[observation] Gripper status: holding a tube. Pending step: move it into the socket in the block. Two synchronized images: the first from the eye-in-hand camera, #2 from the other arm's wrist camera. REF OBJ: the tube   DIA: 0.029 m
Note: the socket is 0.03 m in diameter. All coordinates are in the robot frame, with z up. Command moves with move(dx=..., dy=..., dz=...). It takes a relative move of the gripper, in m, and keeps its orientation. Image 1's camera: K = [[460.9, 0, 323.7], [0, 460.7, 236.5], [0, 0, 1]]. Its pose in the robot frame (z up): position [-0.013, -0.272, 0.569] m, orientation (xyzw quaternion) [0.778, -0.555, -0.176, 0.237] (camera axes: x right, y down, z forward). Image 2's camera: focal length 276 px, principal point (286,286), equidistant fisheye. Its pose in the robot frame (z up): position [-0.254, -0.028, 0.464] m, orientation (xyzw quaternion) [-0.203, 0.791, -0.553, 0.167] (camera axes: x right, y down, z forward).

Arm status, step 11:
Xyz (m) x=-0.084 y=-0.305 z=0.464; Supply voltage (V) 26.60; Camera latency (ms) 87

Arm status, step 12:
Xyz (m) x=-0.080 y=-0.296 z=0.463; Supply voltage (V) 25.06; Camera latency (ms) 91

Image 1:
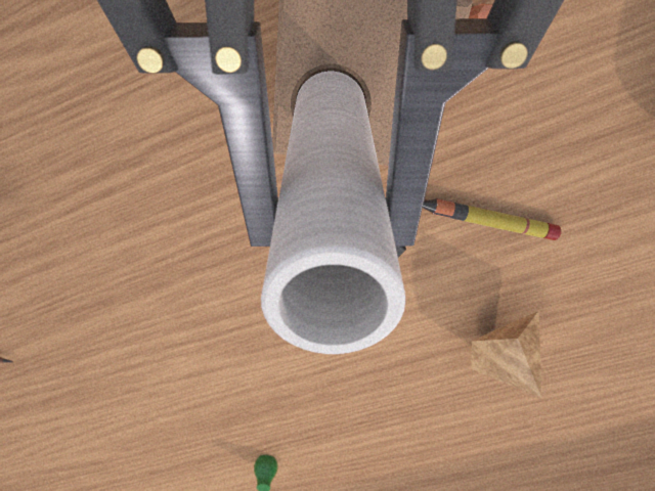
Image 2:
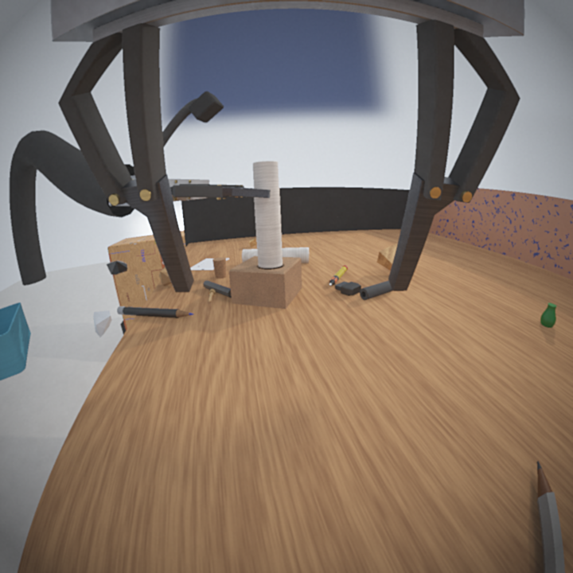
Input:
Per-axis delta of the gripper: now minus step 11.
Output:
x=0.004 y=0.009 z=-0.001
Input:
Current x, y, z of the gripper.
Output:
x=-0.080 y=-0.296 z=0.463
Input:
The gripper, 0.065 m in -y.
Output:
move(dx=0.000, dy=-0.065, dz=0.000)
